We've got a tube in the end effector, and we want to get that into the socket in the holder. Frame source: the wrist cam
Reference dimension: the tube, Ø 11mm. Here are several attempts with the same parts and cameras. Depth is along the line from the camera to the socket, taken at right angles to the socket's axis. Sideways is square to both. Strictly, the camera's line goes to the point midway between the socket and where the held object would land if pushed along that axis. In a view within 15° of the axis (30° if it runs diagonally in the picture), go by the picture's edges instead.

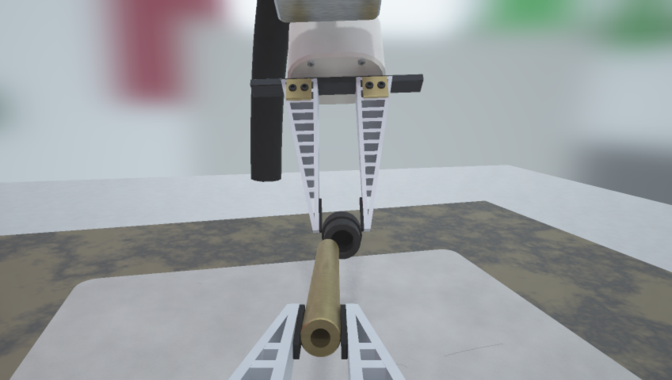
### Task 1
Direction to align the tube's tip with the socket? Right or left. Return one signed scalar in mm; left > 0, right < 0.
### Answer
-7.6

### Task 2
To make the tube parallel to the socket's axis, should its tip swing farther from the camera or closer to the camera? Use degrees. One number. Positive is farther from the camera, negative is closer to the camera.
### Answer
-5.2

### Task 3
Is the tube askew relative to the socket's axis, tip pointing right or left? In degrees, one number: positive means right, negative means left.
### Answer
0.1

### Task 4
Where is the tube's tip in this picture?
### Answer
[328, 249]

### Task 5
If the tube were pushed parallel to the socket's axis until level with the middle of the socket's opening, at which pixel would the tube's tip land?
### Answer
[328, 240]

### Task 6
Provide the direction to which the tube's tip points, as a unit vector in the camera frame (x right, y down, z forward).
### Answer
[0.00, -0.09, 1.00]

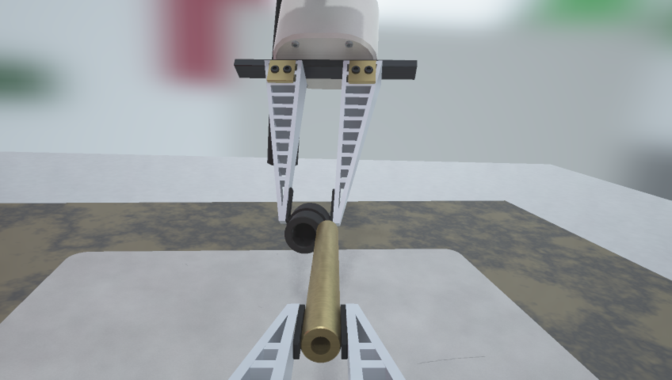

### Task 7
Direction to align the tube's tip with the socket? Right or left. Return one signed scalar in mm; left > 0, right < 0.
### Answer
10.1

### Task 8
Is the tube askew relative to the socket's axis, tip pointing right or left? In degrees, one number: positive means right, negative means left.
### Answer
-5.1

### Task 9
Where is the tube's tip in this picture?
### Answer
[327, 230]

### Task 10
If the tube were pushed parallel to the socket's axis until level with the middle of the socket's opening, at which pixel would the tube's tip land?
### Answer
[327, 230]

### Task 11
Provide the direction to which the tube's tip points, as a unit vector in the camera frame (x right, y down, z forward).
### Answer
[0.00, -0.21, 0.98]

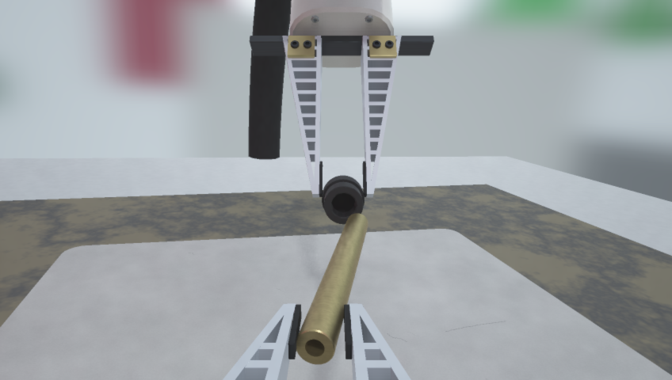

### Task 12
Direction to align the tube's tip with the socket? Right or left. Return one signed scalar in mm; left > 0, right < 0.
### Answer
5.7

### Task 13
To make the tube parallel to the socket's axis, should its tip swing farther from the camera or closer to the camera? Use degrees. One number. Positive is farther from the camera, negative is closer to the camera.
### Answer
1.4

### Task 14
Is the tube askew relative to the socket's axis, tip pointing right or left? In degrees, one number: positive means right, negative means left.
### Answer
10.0

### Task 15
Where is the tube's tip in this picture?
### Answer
[357, 223]

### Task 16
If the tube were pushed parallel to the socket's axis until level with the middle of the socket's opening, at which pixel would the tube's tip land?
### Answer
[356, 219]

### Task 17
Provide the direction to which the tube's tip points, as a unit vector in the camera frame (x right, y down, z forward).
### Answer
[0.17, -0.26, 0.95]

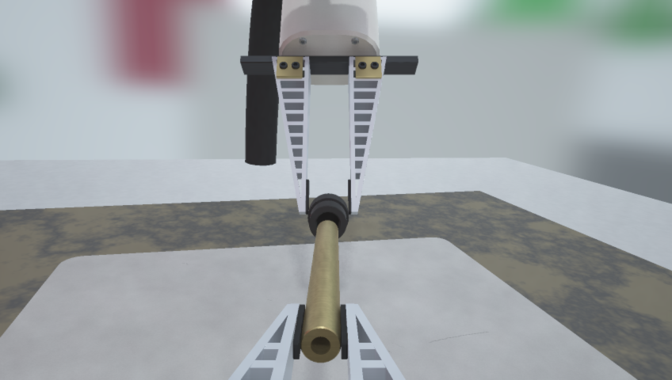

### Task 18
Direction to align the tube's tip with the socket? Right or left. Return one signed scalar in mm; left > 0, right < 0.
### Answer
0.0

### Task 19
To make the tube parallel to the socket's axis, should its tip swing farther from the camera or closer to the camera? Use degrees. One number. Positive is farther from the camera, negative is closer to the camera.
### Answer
0.0

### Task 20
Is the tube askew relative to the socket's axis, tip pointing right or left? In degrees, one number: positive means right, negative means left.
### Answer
0.0

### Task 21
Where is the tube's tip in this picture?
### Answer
[327, 230]

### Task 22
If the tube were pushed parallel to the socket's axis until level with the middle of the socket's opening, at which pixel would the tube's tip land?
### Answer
[327, 223]

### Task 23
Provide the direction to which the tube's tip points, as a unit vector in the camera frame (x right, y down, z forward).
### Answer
[0.00, -0.21, 0.98]

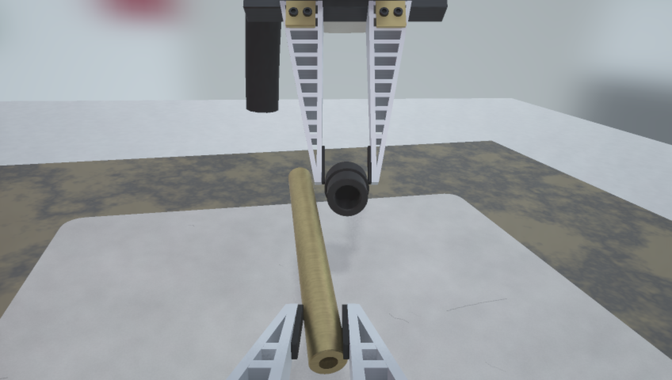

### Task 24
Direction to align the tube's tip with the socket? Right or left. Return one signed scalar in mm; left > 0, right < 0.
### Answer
-24.1

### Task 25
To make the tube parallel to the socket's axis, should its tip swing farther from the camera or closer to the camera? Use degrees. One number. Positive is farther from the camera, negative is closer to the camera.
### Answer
11.6

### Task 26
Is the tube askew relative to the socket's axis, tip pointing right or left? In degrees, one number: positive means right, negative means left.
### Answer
-9.7

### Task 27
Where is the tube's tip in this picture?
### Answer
[299, 177]

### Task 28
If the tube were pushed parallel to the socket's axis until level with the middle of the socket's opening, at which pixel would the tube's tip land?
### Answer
[299, 176]

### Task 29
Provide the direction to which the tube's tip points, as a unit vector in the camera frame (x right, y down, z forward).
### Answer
[-0.15, -0.54, 0.83]

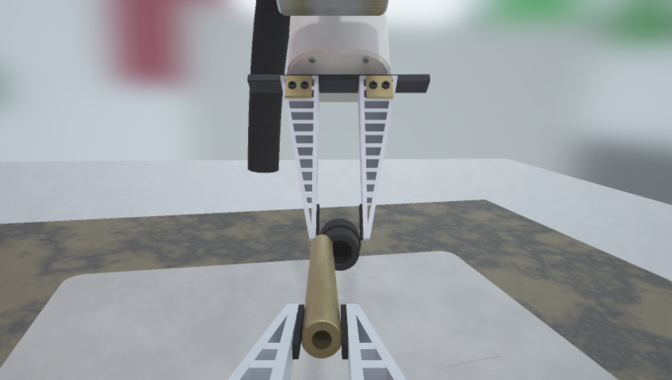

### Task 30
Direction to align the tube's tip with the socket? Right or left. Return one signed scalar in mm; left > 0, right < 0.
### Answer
-9.6

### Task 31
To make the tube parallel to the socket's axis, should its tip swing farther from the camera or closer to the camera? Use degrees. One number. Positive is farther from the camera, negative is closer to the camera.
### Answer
-5.4

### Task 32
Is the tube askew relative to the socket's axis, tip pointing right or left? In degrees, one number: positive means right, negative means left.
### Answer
-1.7

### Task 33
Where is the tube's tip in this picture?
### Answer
[321, 244]

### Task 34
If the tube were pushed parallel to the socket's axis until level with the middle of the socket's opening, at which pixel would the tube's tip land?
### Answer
[321, 243]

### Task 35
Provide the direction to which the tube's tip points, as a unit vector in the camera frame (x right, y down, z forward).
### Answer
[-0.03, -0.12, 0.99]

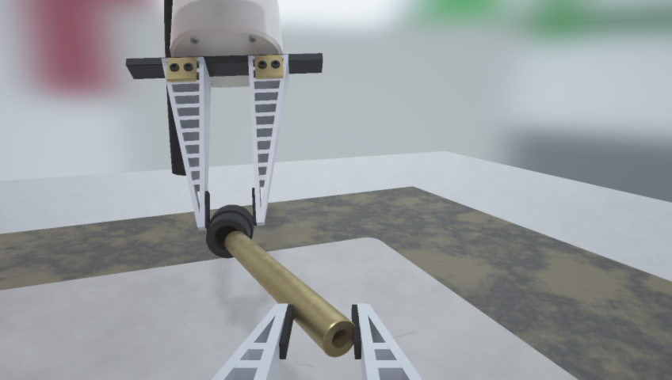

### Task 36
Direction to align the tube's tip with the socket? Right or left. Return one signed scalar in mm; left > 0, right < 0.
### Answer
4.3

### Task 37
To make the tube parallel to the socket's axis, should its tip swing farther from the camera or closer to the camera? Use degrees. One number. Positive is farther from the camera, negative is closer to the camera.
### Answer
-9.4

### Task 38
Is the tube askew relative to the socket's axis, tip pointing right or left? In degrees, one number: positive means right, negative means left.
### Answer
-20.0

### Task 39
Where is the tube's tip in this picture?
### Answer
[235, 241]

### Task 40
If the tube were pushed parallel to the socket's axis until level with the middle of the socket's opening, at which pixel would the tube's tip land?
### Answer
[236, 239]

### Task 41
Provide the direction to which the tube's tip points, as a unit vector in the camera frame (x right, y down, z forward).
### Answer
[-0.50, -0.16, 0.85]

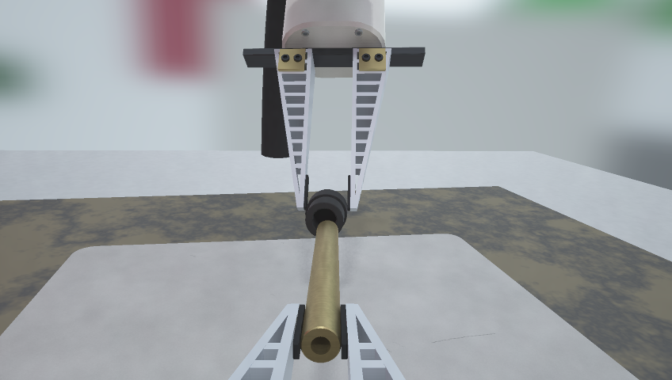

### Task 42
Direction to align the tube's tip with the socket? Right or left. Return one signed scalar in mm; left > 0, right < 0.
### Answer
2.9

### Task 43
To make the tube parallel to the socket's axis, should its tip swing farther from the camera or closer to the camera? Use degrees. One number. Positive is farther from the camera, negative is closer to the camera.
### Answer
-1.9

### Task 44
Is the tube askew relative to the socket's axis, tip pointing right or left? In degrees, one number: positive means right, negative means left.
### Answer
-2.9

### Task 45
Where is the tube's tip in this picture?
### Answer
[327, 230]

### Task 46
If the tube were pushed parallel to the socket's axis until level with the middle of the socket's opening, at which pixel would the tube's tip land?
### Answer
[328, 225]

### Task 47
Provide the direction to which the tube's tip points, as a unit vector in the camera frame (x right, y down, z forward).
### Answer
[0.00, -0.21, 0.98]
